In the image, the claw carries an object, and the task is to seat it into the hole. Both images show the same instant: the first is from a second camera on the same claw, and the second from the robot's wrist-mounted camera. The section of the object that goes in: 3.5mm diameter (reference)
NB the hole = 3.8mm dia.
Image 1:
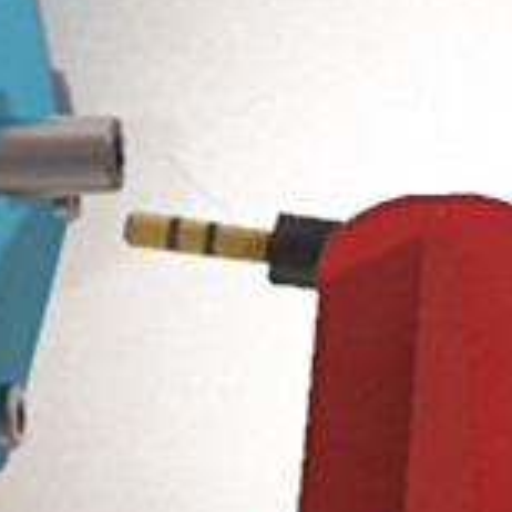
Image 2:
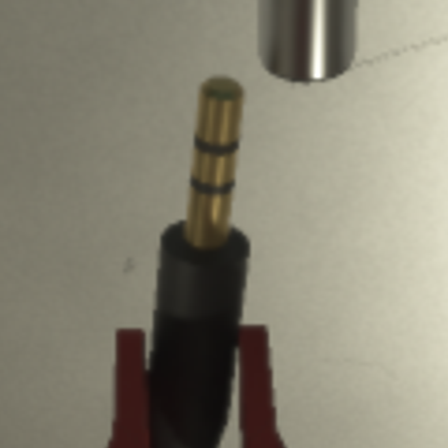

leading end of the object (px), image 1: (126, 227)
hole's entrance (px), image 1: (117, 154)
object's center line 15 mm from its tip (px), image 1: (284, 249)
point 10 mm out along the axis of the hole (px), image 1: (225, 151)
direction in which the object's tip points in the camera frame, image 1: [-0.99, -0.14, 0.03]
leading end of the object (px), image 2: (222, 83)
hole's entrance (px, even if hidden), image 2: (306, 56)
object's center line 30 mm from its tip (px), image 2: (188, 403)
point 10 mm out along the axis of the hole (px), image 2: (304, 163)
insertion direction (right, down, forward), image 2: [-0.02, -0.70, -0.71]
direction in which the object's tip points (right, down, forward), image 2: [0.09, -0.78, -0.62]
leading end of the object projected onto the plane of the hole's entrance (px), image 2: (222, 79)
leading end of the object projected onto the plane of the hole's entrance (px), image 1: (123, 228)
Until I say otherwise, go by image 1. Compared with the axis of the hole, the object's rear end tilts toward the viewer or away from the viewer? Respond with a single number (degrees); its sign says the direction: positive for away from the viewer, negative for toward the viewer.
-2
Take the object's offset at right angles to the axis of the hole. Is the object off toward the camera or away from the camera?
away from the camera
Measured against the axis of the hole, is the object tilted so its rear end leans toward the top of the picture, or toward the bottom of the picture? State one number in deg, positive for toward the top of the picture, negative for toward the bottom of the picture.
-9
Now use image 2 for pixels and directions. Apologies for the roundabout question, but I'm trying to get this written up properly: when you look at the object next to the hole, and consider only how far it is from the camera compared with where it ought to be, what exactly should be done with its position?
Move it farther from the camera
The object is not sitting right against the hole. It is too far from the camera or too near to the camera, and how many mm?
Too near to the camera, by 3.1 mm.
